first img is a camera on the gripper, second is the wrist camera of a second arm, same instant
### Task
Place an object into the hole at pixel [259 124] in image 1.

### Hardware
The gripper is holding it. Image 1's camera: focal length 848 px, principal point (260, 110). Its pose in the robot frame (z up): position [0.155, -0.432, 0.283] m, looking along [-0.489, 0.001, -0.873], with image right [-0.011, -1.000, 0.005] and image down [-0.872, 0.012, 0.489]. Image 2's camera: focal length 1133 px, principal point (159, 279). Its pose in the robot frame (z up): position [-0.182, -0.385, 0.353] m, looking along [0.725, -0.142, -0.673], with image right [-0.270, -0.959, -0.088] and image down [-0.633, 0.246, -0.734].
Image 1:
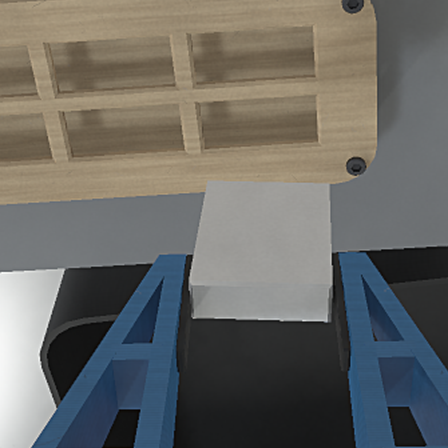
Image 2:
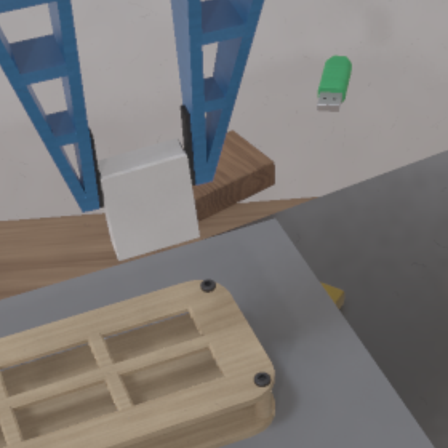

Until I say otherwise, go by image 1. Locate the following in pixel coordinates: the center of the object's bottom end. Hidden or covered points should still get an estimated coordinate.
(268, 197)
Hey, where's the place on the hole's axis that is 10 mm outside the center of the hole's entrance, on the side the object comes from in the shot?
(259, 145)
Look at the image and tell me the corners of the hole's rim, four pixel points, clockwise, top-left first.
(198, 104), (316, 96), (318, 143), (204, 151)
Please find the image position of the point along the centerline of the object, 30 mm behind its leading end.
(260, 302)
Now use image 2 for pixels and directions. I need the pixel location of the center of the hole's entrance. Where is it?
(171, 373)
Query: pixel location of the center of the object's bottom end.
(155, 241)
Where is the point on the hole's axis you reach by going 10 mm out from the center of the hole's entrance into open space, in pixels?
(169, 350)
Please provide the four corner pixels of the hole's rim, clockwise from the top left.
(119, 372), (208, 344), (224, 374), (133, 403)
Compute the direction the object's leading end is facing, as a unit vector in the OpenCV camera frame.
[0.14, 0.71, 0.69]
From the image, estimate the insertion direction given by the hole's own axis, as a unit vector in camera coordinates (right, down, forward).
[0.09, 0.73, 0.67]
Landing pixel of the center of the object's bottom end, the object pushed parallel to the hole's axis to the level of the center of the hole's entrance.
(169, 351)
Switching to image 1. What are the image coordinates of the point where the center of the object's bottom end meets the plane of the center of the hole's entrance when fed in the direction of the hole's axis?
(266, 91)
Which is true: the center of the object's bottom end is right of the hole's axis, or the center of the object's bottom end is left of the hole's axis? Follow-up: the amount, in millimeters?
right, 2 mm
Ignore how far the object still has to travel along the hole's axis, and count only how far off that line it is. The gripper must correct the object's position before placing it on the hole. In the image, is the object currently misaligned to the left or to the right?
To the right
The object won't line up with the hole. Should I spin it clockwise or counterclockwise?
Spin it 4° counterclockwise.
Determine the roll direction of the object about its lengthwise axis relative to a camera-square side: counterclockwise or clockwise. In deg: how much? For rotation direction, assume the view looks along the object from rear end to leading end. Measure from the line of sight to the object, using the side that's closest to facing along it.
counterclockwise, 4°
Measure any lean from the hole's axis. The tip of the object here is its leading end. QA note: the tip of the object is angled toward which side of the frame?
Right
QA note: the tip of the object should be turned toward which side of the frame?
Left
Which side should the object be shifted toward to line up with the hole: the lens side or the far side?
the far side
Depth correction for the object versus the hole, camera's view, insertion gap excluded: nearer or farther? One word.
farther
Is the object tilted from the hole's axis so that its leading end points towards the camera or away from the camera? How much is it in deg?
towards, 1°
